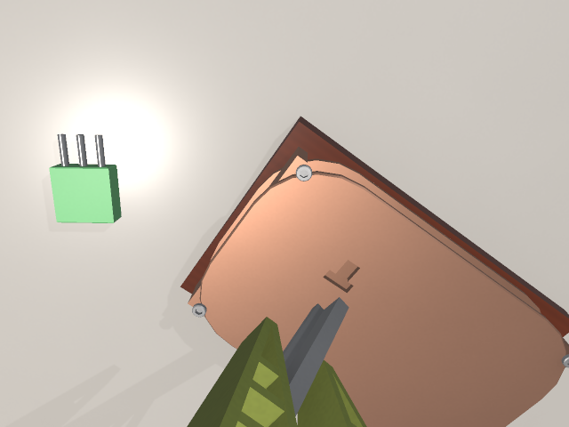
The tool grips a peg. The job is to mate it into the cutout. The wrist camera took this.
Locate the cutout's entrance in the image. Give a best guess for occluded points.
(344, 274)

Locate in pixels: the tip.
(333, 310)

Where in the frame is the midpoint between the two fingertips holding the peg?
(287, 354)

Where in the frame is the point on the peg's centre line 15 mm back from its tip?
(315, 342)

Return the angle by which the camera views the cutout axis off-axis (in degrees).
30°

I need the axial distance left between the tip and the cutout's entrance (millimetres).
15 mm

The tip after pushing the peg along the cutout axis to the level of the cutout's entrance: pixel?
(330, 278)

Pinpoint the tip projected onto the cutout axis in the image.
(349, 306)

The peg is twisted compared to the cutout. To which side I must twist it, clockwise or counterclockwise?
Counterclockwise

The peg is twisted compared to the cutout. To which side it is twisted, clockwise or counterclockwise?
Clockwise

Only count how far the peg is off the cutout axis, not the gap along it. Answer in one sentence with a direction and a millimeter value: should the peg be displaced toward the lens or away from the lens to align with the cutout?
It should be displaced 1 mm toward the lens.

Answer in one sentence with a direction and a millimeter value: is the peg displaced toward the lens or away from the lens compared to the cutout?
It is displaced 1 mm away from the lens.

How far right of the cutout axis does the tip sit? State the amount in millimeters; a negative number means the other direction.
-4

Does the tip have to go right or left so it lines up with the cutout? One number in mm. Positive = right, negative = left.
4

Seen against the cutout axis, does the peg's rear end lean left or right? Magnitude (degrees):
Left, 16°

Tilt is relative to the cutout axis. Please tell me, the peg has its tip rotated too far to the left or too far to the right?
Too far to the right.

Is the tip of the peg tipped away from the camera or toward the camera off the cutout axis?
Away
